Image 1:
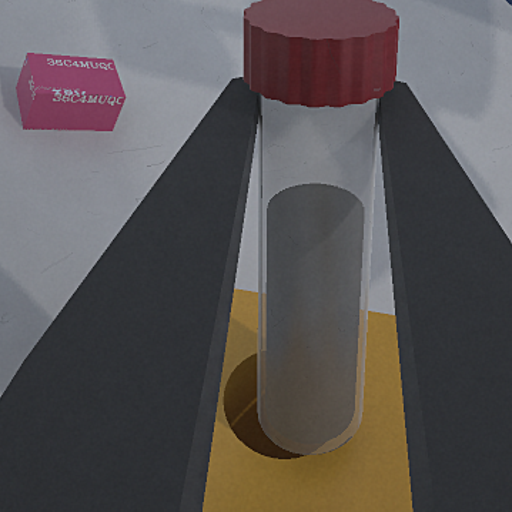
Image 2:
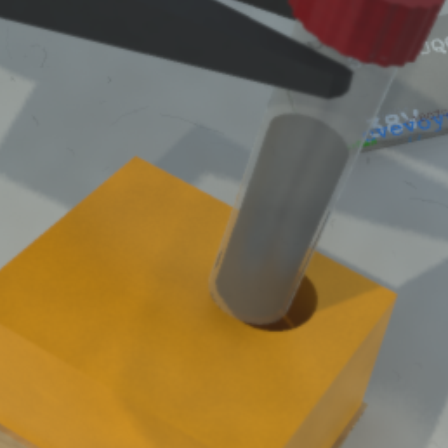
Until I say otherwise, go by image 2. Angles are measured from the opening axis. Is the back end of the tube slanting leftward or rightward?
It slants rightward.

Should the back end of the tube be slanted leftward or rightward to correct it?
It should be slanted leftward.

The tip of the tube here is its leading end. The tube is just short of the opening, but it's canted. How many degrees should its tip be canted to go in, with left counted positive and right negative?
-10.7°

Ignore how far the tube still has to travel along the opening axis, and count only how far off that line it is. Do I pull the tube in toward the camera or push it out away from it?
Push it out away from the camera, 3.4 mm.

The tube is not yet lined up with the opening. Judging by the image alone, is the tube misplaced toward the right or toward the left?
Toward the left

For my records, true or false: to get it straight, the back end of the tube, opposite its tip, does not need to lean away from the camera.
True

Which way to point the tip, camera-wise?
Away from the camera.

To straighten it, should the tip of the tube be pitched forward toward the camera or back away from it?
The tip should be pitched back away from the camera.
